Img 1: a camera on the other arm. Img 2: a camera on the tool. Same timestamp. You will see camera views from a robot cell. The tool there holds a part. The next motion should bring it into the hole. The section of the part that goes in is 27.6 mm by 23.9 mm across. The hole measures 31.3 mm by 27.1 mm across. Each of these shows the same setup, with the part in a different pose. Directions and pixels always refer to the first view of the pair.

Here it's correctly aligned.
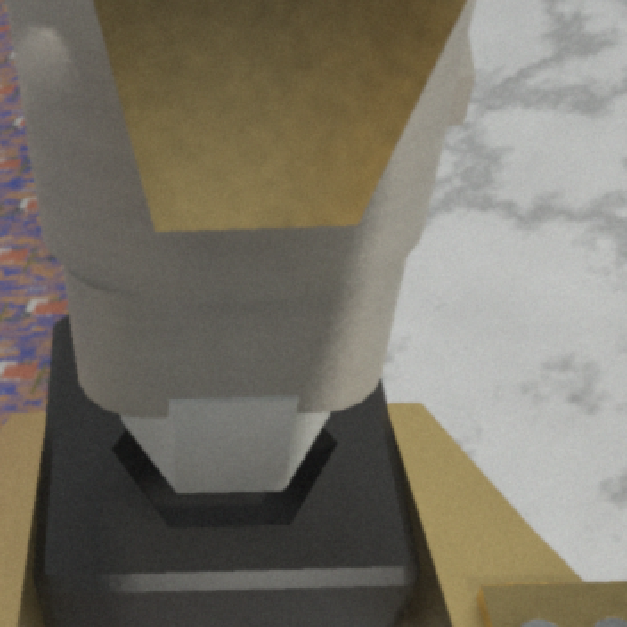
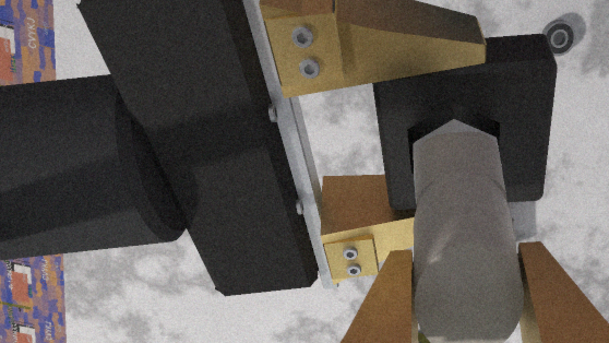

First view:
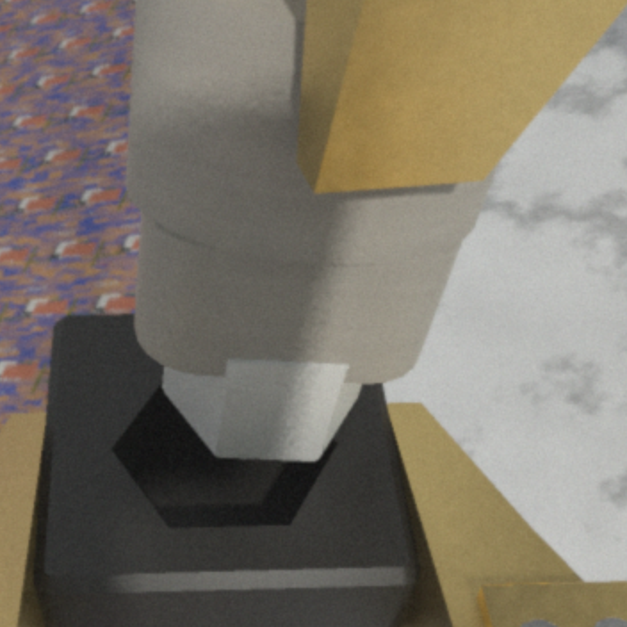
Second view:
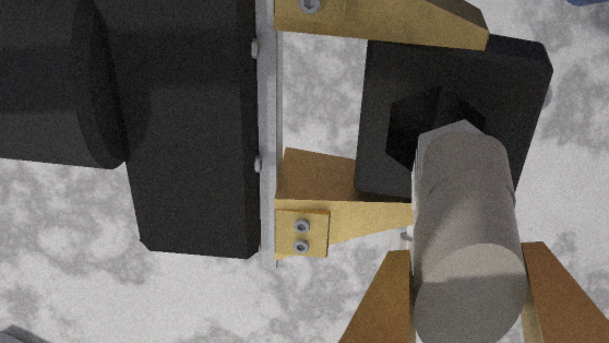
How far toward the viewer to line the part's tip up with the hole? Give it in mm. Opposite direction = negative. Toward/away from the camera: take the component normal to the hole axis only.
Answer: 8
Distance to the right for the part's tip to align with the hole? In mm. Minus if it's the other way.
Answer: -4
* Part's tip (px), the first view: [259, 399]
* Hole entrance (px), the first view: [224, 446]
